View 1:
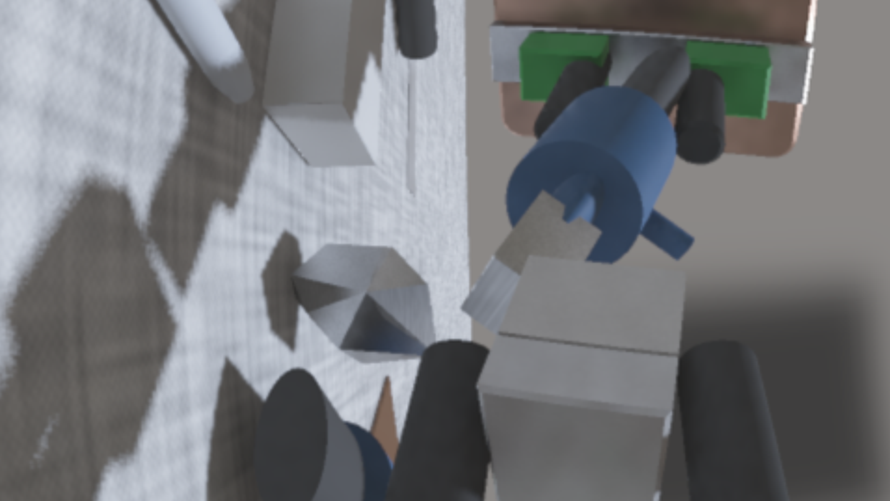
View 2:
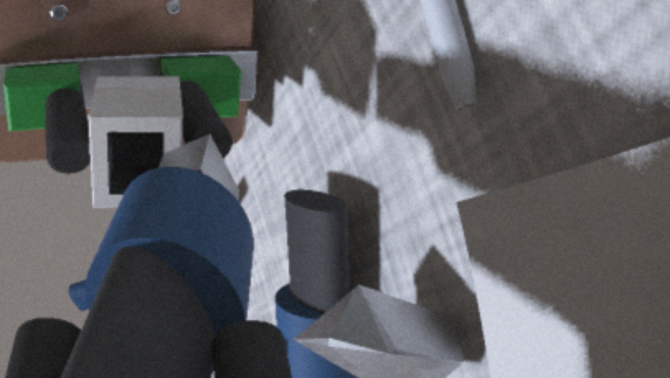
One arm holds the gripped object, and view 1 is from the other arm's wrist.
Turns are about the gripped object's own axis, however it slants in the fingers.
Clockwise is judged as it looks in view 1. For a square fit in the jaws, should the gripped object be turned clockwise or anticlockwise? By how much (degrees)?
Anticlockwise, 29.8 degrees
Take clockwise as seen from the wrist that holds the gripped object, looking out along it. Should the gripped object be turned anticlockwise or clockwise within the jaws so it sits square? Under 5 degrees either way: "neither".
Clockwise
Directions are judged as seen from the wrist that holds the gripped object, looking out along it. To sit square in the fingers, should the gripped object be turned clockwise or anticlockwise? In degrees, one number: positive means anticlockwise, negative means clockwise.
-29.8
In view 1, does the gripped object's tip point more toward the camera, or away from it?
Toward
